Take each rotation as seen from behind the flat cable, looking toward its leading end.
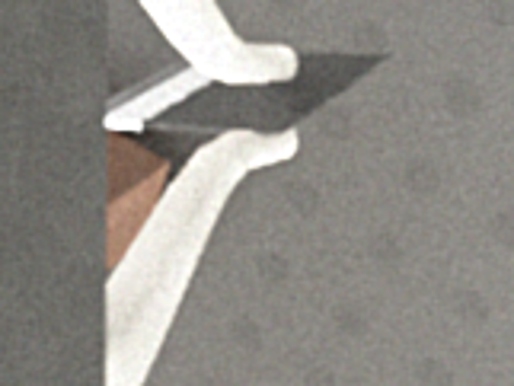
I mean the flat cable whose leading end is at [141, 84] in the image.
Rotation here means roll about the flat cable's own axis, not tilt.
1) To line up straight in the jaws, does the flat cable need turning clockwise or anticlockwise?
clockwise
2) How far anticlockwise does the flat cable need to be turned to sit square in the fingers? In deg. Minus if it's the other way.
-20
